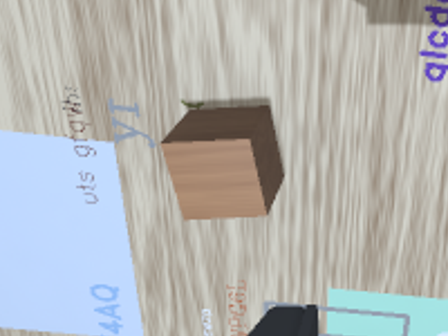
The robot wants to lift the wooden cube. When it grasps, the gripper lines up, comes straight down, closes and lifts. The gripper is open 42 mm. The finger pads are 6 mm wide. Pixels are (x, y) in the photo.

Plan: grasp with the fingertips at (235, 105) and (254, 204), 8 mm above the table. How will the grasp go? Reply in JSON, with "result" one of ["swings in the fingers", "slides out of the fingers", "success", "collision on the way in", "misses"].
{"result": "success"}
